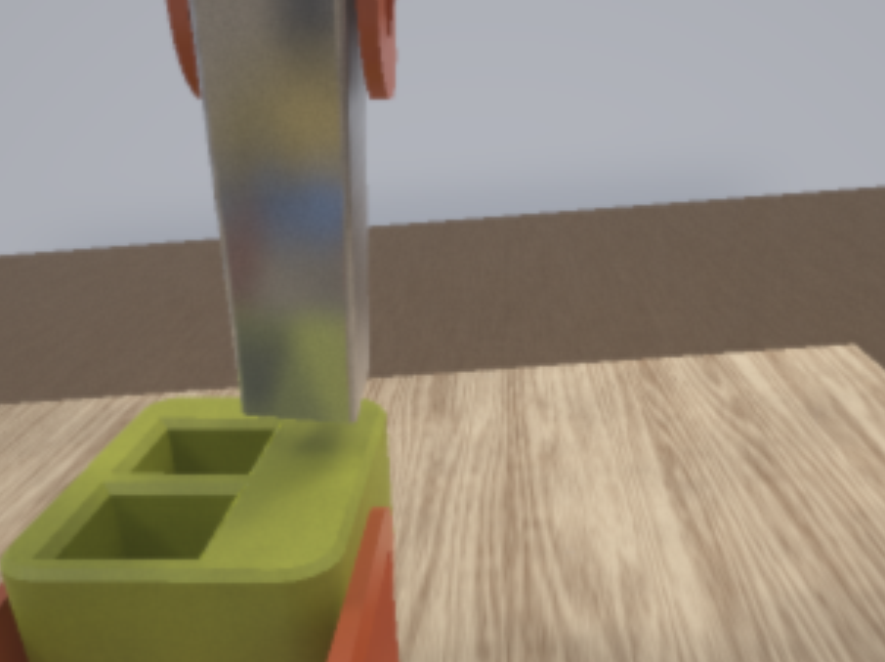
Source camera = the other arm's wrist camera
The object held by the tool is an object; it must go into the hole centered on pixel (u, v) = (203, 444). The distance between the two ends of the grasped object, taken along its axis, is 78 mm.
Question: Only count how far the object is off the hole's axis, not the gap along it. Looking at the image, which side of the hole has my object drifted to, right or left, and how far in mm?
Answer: Right, 20.0 mm
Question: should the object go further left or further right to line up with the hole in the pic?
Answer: further left
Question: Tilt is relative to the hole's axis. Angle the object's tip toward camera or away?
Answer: toward
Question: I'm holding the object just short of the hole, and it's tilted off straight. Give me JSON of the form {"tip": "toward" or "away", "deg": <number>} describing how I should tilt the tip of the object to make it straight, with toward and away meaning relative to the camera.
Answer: {"tip": "toward", "deg": 14}
